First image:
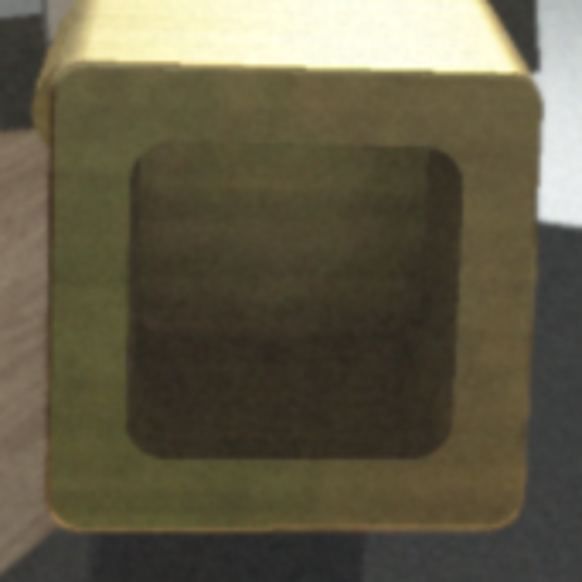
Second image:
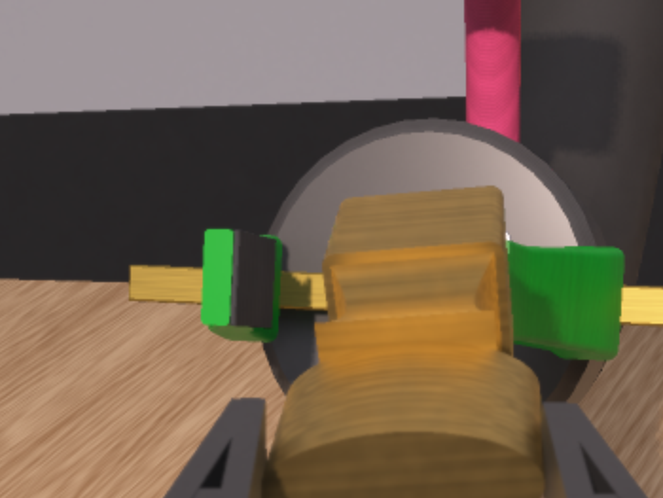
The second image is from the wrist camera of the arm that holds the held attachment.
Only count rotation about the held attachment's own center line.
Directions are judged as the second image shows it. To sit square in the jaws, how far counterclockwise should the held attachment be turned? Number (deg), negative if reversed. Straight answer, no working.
-7
